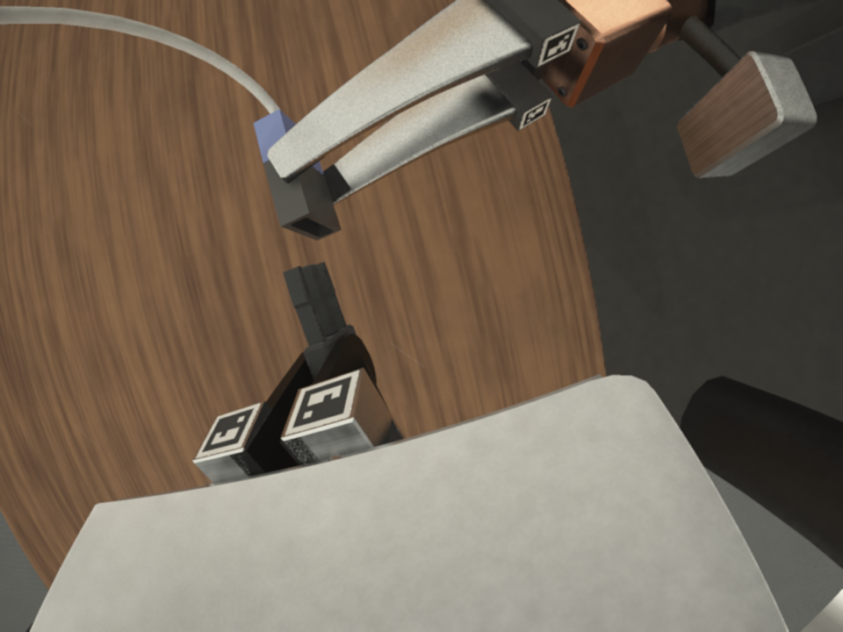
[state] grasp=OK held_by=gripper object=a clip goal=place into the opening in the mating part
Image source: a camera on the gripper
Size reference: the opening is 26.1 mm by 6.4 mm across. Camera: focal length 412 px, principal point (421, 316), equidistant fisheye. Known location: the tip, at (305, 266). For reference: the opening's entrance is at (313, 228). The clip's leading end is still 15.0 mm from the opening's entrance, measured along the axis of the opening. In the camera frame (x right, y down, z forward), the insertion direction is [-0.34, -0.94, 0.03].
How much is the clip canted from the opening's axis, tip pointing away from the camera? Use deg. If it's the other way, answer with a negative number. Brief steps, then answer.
If it were straight, the clip would be seen about 76° from end-on
It's seen about 86° from end-on
Its rear end leans 86 - 76 = 10° away from the camera, so its tip points toward the camera
=> -10
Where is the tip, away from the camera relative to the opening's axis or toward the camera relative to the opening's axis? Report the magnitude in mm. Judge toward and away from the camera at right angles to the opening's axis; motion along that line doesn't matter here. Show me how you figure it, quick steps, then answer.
Tip at (305, 266), opening at (313, 228)
Gap along the axis ≈ 15.0 mm
Pushed straight in, it lands at (292, 224)
Its miss has a component of 10.5 px toward the camera
Scale that way ≈ 0.95 px/mm
Offset = 10.5 / 0.95 = 11.1 mm
=> Toward, 11.1 mm
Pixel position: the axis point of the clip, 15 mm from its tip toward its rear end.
(320, 311)
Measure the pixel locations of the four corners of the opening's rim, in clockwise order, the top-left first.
(289, 225), (306, 217), (334, 231), (319, 237)
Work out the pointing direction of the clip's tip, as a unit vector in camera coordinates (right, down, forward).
[-0.31, -0.94, -0.14]
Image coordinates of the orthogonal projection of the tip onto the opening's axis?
(326, 267)
